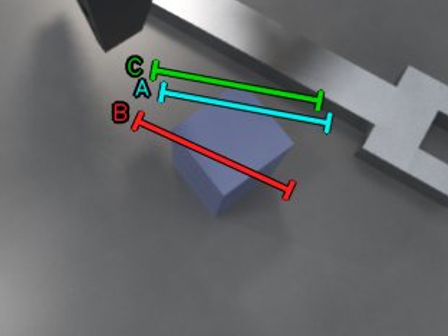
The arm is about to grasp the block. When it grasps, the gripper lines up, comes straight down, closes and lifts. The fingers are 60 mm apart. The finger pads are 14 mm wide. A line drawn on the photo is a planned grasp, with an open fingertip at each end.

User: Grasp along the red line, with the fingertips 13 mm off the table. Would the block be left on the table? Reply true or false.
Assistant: false
